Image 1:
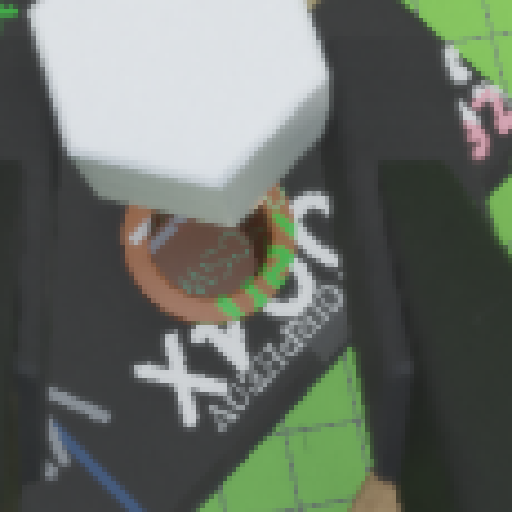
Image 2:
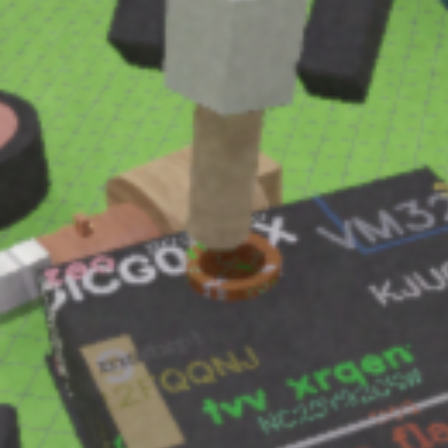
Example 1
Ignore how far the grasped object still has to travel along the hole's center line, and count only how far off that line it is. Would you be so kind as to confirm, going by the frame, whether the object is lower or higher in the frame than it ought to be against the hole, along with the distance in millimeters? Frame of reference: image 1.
Higher, 4.9 mm
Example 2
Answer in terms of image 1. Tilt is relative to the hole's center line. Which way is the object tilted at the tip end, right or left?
Right
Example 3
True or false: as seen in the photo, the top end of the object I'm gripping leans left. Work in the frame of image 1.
True
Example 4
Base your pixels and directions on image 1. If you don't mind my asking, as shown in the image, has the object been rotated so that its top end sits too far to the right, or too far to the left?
Its top end sits 7° too far to the left.
